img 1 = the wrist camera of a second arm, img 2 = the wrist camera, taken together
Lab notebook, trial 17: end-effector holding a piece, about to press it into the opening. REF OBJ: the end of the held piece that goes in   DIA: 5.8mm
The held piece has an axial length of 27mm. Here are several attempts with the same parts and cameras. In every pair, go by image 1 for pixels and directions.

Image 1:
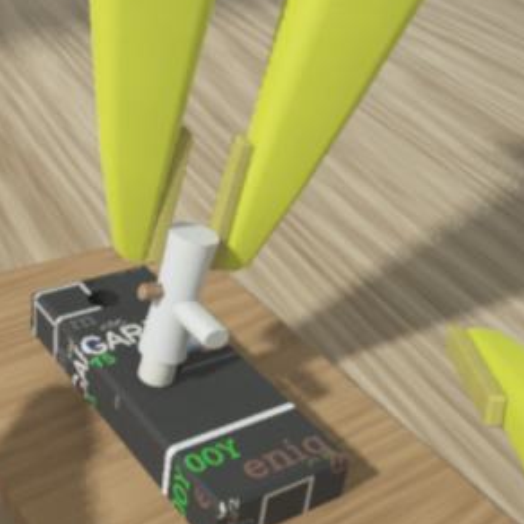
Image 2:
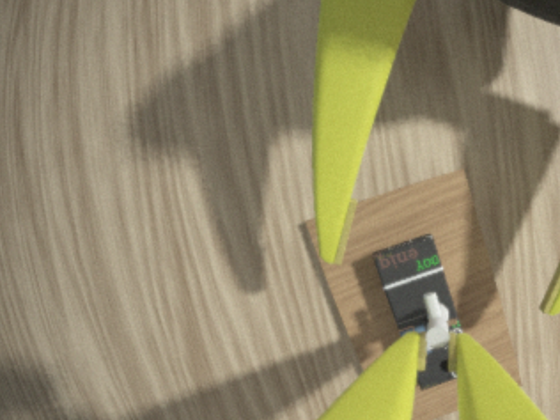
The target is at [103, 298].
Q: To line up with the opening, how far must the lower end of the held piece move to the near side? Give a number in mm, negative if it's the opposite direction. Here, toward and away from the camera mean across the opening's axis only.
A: -23.5
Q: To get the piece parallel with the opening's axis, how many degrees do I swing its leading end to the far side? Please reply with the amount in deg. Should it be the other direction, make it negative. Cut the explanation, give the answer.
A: 7
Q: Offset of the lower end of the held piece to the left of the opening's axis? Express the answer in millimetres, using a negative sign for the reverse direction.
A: -10.1
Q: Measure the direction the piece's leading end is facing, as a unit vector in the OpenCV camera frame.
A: [-0.24, 0.89, 0.39]

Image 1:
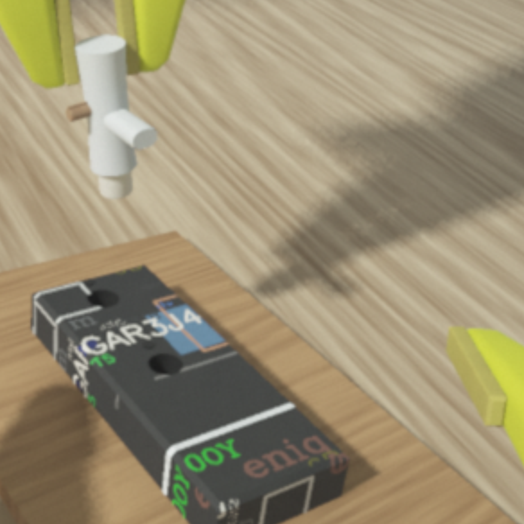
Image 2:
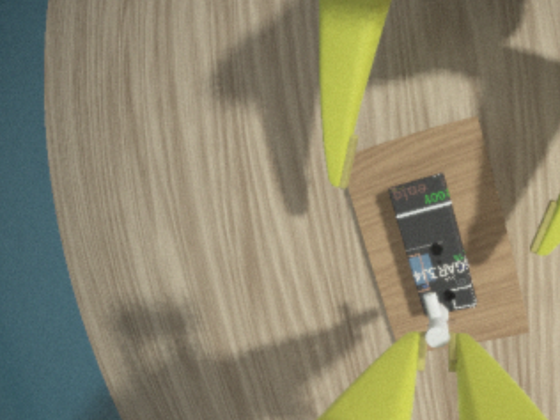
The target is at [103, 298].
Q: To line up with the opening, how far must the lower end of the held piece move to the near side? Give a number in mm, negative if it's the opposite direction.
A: -1.5
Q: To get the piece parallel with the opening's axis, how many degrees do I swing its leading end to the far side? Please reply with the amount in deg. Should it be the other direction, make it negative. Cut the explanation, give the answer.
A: -2
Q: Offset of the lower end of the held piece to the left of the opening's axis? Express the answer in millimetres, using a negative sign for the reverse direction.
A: -1.3
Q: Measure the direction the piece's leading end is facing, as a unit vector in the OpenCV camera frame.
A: [0.06, 0.84, 0.54]

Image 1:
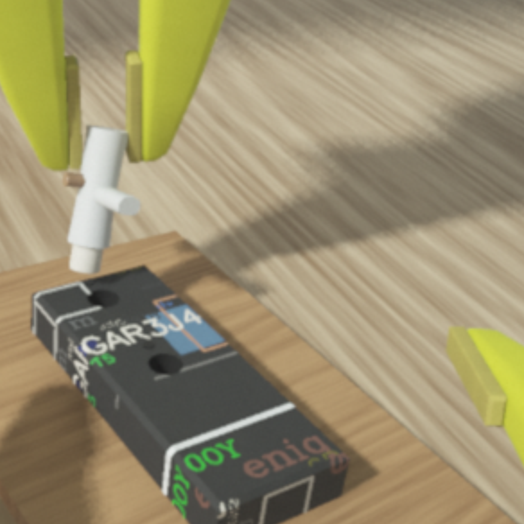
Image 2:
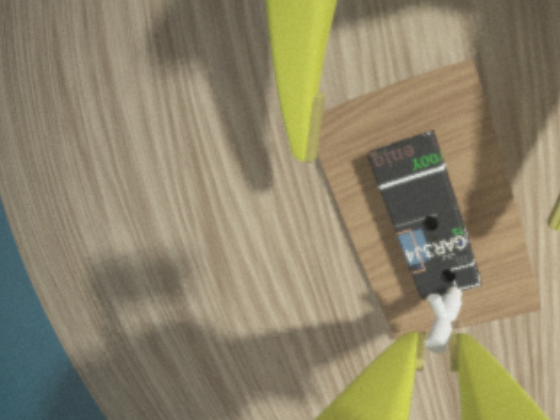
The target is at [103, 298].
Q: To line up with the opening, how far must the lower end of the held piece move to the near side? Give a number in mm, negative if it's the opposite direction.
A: 4.6
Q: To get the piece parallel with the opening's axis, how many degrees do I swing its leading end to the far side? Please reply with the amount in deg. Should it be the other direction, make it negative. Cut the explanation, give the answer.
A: 20
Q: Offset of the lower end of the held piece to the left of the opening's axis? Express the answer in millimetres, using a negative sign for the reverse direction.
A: 3.7
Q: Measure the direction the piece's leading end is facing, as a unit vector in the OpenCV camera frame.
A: [-0.18, 0.97, 0.17]

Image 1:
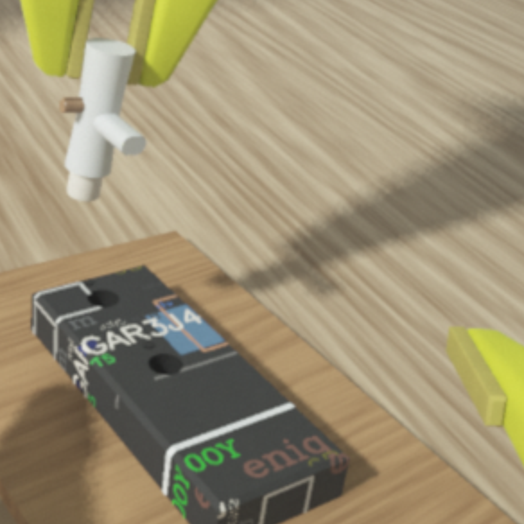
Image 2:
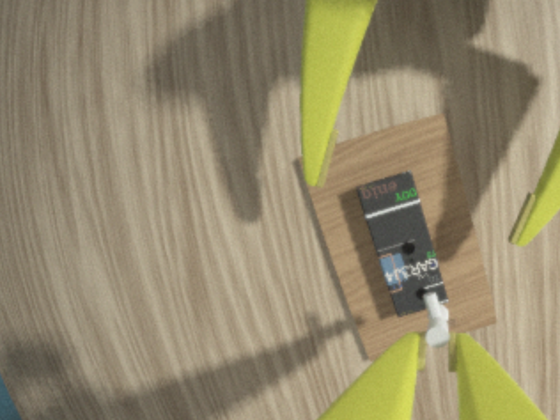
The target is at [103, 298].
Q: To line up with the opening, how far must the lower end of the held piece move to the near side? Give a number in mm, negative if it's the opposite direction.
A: -1.4
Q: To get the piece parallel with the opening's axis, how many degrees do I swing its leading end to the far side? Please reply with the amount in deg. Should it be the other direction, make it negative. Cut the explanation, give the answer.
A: 2
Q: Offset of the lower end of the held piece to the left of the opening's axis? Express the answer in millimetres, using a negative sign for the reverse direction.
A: 4.5
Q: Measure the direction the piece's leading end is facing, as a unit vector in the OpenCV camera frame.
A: [-0.21, 0.87, 0.45]
